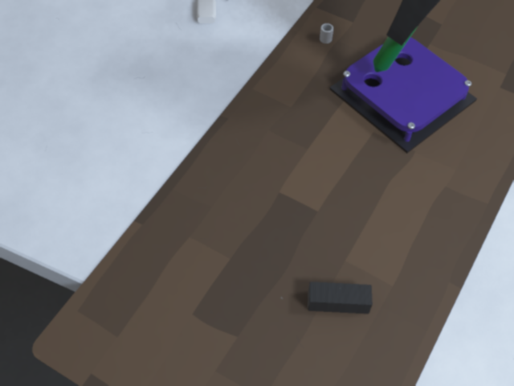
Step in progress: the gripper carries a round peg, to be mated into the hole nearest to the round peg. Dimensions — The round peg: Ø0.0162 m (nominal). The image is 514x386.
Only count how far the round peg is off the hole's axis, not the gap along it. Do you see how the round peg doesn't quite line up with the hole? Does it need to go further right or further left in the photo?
It needs to go further left.

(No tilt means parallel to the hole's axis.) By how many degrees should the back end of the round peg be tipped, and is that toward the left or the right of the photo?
16°, toward the left.
